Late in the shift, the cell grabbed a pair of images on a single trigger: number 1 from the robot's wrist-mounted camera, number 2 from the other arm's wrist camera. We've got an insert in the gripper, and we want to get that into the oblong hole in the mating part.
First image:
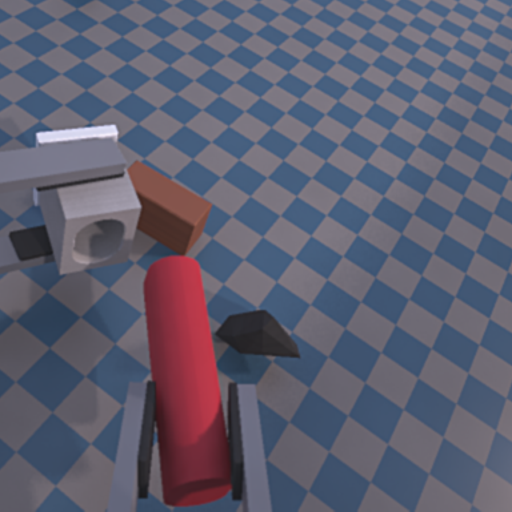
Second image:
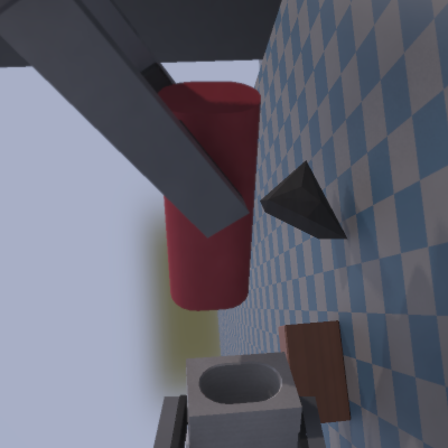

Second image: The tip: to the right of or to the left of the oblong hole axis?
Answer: Left

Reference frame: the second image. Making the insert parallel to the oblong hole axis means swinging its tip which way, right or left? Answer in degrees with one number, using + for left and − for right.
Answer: -1

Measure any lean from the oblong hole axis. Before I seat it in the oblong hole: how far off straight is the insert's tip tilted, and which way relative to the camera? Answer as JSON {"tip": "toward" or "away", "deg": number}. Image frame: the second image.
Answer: {"tip": "away", "deg": 13}

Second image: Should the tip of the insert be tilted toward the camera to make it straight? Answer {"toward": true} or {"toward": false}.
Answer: {"toward": true}
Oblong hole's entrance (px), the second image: (240, 381)
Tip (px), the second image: (209, 290)

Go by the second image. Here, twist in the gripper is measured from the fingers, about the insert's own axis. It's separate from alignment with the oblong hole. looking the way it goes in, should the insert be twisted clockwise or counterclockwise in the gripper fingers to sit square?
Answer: counterclockwise

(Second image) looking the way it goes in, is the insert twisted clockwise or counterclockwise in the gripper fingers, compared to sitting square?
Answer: clockwise
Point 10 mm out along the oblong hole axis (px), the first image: (107, 266)
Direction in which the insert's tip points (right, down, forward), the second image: [-0.03, 0.76, 0.65]
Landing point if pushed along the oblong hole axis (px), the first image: (148, 220)

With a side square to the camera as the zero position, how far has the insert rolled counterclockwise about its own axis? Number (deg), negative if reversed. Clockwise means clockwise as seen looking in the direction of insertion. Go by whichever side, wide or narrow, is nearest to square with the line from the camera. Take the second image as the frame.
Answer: 4
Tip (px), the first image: (171, 277)
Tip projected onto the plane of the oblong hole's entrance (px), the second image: (210, 349)

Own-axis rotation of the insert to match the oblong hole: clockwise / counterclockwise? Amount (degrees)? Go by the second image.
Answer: Counterclockwise, 1°
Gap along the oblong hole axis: 23.3 mm

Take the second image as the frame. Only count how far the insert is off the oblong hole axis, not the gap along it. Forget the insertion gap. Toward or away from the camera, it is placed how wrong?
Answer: Too far away from the camera

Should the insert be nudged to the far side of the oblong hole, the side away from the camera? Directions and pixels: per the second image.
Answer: No
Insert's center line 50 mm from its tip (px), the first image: (190, 432)
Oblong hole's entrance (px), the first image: (99, 242)
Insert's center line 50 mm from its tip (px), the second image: (209, 154)
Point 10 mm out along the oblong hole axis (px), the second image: (241, 356)
